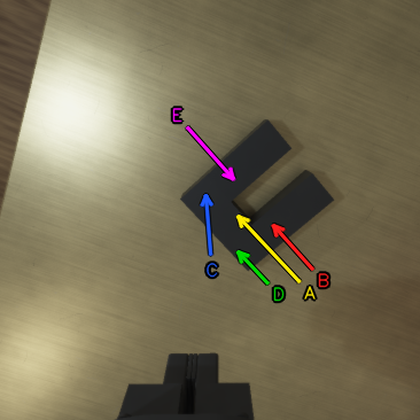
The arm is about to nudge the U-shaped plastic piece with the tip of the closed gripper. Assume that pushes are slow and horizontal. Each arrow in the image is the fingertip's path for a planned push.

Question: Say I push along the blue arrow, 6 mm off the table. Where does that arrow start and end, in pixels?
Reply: From (210, 254) to (206, 195)

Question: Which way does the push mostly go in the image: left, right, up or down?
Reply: up

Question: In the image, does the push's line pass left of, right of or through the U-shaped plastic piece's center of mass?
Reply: Left of it

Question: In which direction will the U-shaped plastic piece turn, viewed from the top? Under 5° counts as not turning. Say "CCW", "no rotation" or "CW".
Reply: CW
